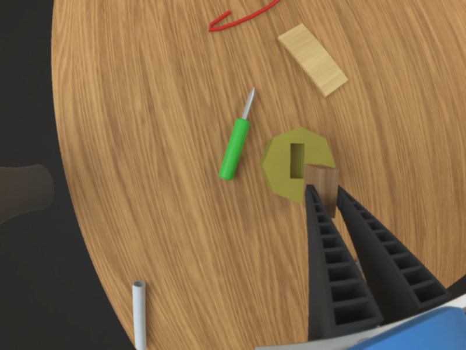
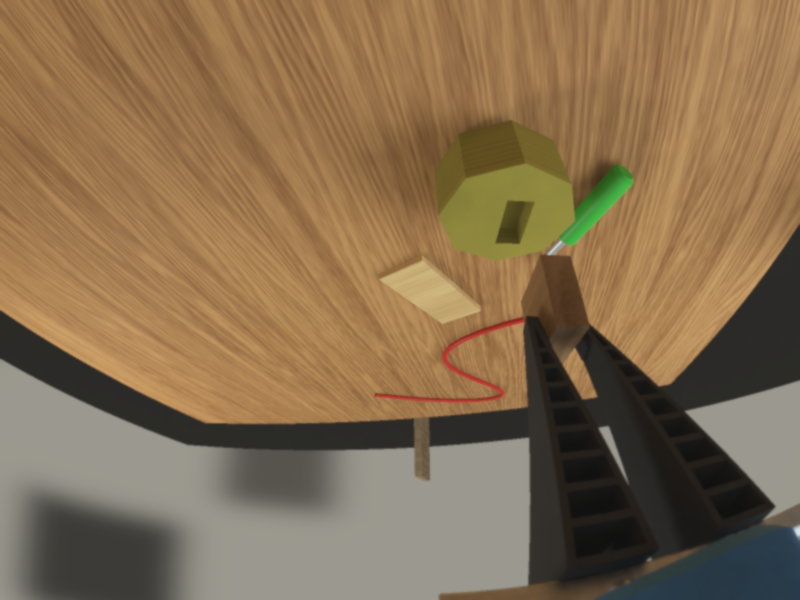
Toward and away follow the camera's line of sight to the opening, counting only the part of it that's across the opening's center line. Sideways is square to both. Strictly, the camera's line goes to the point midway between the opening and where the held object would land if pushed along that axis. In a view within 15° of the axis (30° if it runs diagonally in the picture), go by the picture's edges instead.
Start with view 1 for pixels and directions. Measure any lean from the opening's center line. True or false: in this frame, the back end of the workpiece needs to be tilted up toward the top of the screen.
True

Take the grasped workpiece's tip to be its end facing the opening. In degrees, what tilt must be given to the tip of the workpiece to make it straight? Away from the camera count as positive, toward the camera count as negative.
+2°

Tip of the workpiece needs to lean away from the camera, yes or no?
Yes

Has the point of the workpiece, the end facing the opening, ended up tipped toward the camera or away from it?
Toward the camera

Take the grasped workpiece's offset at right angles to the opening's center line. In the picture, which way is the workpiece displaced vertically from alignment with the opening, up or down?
Down

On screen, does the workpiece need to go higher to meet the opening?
Yes

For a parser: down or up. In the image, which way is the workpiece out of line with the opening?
down
